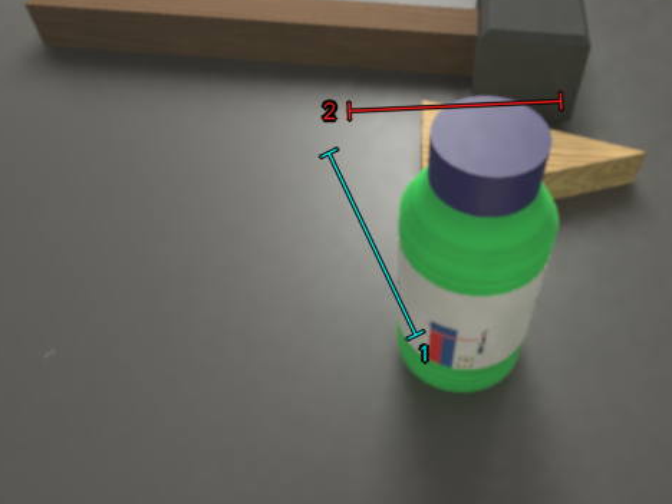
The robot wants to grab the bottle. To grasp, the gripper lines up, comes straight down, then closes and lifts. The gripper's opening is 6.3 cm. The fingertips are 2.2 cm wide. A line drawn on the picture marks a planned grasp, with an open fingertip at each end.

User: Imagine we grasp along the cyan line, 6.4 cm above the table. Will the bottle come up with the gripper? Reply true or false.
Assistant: false
